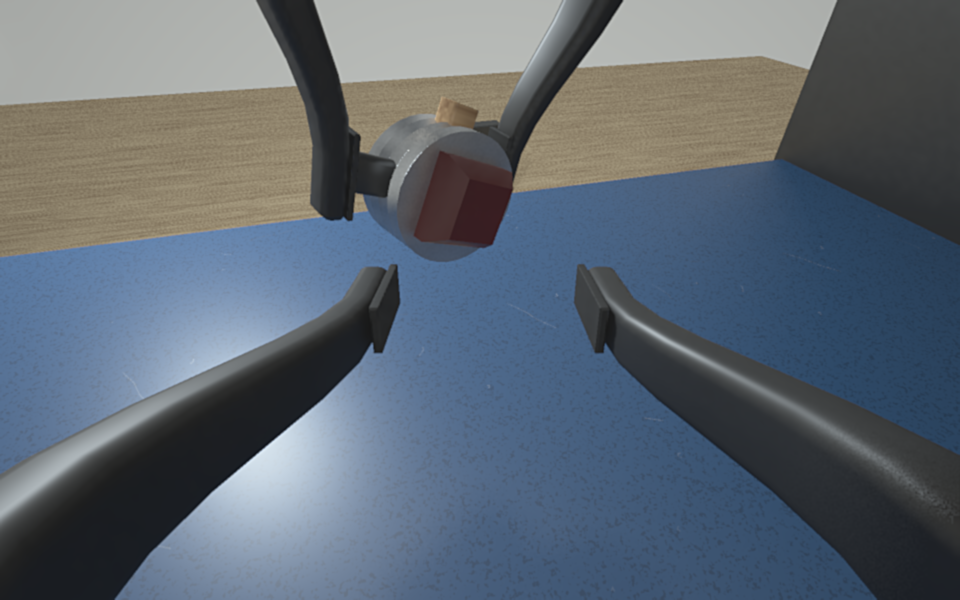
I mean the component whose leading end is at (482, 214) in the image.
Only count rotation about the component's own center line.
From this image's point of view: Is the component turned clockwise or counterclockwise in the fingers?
Clockwise
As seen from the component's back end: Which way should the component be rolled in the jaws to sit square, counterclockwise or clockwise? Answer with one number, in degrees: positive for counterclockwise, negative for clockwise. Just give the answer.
-13
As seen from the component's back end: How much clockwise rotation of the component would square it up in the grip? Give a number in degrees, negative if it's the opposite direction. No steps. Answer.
13
